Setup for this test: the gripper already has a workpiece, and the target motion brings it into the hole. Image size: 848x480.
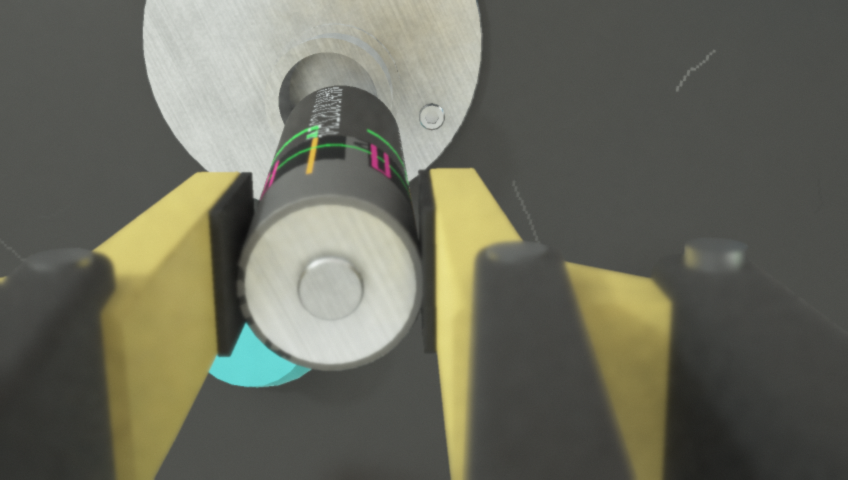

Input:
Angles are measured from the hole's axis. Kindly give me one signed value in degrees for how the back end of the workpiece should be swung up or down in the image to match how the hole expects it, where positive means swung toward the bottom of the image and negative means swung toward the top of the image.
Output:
-4°
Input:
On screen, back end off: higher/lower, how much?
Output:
Lower, 4°
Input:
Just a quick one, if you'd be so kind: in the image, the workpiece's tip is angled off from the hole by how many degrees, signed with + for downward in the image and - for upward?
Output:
-4°
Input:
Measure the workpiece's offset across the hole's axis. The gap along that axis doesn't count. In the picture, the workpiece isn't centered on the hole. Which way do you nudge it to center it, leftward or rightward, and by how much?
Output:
Leftward, 5.2 mm
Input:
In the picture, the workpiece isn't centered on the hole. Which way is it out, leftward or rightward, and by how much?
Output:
Rightward, 5.2 mm
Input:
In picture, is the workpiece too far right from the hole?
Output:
Yes
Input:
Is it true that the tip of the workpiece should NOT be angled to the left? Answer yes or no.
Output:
yes
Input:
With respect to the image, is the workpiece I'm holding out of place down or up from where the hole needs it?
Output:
down
